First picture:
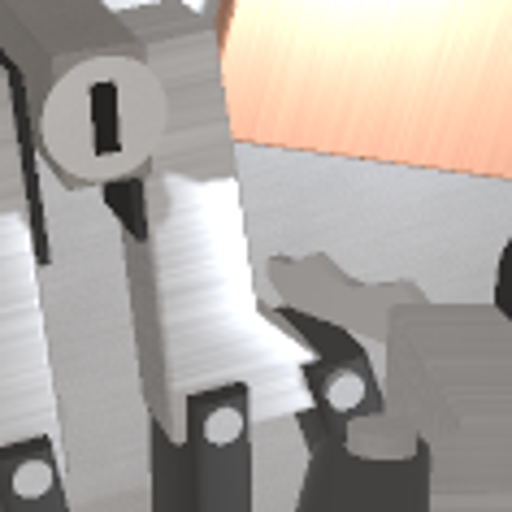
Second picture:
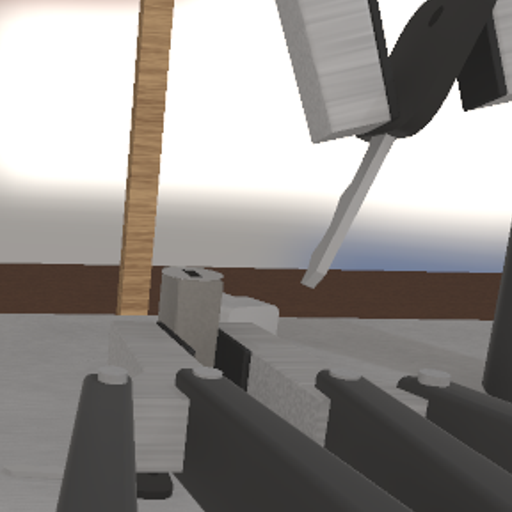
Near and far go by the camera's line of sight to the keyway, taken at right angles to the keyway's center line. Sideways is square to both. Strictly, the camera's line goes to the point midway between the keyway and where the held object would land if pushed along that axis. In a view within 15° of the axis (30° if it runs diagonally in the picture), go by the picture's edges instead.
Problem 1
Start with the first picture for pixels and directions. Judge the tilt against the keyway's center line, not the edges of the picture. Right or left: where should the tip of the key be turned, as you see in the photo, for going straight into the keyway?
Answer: right
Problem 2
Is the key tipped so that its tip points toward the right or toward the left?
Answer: Its tip points toward the left.
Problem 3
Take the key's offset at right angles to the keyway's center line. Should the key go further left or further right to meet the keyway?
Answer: left
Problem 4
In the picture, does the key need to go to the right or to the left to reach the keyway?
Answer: It needs to go to the left.
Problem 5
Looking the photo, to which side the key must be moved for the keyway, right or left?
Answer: Left
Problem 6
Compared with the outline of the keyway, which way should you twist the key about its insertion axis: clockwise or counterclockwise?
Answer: Twist it counterclockwise.
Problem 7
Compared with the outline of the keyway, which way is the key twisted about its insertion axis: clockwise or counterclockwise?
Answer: It's twisted clockwise.
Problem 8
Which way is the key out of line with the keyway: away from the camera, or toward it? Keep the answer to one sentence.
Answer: It is out of line away from the camera.
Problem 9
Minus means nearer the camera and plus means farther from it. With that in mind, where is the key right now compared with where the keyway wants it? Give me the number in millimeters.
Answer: +24.3 mm
